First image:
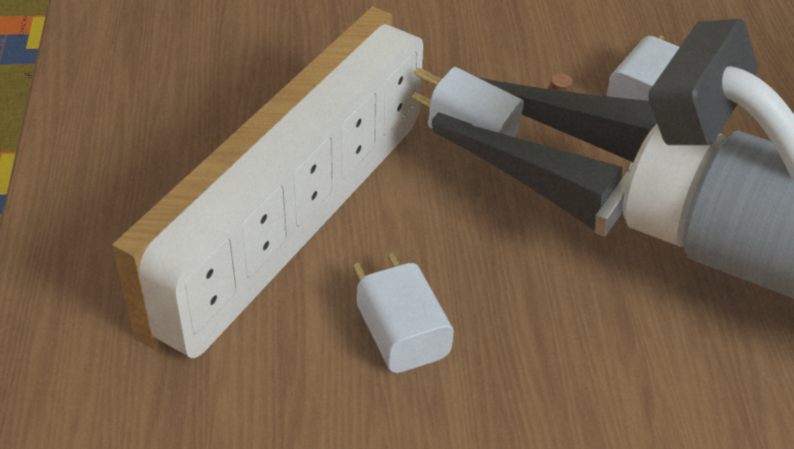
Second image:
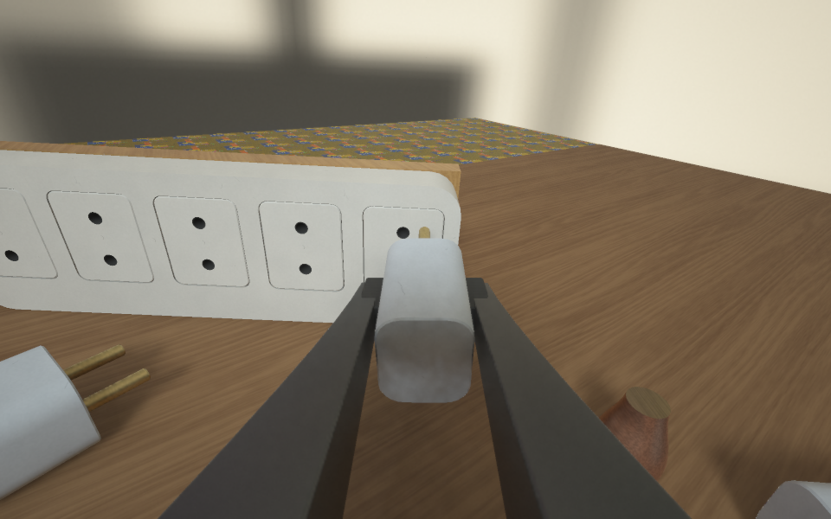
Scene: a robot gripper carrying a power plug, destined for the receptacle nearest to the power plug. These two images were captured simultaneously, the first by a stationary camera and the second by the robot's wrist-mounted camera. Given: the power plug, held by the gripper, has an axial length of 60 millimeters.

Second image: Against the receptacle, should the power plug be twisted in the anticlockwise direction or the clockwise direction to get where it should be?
clockwise
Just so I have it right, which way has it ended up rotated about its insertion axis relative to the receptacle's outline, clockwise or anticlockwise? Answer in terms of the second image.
Anticlockwise
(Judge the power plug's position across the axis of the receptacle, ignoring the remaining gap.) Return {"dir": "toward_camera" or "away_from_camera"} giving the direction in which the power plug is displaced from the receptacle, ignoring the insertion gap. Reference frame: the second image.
{"dir": "toward_camera"}
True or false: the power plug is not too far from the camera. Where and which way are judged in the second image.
True
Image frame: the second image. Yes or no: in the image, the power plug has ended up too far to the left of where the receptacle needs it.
No
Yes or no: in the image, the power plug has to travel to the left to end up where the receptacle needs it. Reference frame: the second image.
Yes
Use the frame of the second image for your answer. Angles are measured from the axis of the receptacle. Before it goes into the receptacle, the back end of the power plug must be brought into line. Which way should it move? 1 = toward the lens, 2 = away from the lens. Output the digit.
1
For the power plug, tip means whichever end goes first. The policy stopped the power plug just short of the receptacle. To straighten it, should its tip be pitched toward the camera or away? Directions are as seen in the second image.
Its tip should be pitched away from the camera.
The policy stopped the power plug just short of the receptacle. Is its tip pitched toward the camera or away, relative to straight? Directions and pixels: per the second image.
Its tip is pitched toward the camera.
